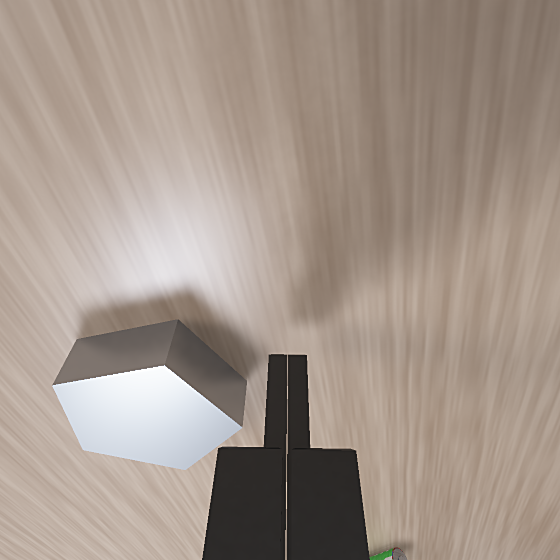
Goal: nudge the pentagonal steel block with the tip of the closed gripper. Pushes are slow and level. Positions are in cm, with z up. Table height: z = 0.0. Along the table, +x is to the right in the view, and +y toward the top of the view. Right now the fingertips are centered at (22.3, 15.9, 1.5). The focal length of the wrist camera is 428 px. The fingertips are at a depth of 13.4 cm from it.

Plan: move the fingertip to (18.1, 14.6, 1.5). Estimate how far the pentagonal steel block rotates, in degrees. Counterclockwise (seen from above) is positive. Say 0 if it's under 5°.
10

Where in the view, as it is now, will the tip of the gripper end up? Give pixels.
(160, 390)

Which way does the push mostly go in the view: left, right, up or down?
left

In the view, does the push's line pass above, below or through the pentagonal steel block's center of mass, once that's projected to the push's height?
Above it

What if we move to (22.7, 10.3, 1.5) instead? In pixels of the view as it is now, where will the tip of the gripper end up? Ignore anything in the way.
(295, 459)

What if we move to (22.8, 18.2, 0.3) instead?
(302, 289)

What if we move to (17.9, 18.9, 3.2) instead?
(104, 340)

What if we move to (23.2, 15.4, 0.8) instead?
(314, 364)

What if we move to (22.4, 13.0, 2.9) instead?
(287, 459)
